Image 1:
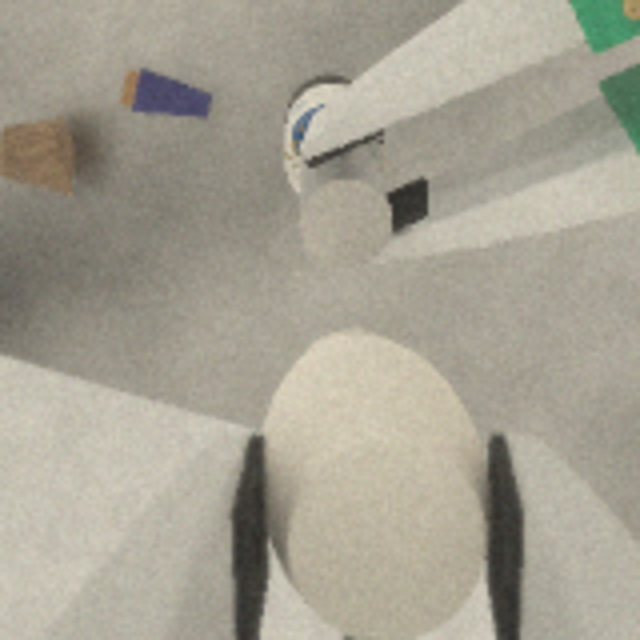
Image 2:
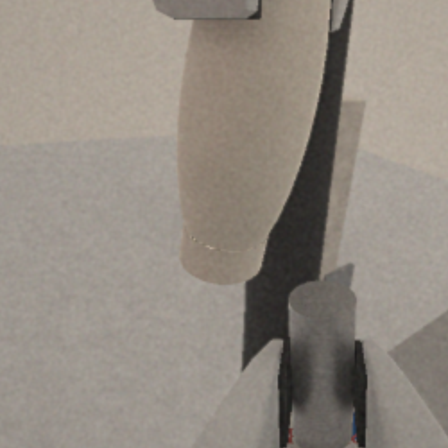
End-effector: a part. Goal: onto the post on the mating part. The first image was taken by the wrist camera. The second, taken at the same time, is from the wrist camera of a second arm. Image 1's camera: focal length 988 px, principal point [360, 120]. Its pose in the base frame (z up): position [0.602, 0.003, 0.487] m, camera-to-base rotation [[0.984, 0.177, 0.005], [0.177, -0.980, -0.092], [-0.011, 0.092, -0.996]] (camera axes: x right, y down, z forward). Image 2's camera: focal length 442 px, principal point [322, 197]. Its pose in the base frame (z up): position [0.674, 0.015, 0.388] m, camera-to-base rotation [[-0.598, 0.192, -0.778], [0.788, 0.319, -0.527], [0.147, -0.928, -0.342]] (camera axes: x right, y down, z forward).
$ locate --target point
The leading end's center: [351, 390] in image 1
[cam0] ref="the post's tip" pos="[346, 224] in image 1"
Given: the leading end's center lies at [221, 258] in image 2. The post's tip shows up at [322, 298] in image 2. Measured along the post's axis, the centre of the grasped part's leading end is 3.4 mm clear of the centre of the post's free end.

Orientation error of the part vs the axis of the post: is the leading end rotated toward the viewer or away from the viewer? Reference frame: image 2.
Away
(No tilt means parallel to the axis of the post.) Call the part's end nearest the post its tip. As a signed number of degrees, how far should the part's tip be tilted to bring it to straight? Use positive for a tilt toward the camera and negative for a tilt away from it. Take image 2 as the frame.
+9.3°
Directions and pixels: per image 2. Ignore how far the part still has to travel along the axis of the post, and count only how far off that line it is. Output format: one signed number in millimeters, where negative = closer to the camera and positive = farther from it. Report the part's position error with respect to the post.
14.6
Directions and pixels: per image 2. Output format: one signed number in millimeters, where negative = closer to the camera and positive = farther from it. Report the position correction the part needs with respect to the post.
-14.6
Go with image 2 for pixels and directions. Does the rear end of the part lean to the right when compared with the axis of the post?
Yes
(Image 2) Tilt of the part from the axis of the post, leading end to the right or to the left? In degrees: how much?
Left, 13.2 deg
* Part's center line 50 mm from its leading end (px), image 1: [375, 488]
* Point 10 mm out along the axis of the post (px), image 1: [349, 246]
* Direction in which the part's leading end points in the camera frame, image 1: [-0.06, 0.06, 1.00]
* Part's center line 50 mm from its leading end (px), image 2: [259, 44]
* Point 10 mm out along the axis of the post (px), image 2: [322, 257]
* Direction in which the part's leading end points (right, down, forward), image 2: [-0.25, 0.85, 0.46]
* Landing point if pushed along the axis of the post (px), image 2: [222, 271]
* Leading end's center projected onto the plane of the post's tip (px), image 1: [350, 380]
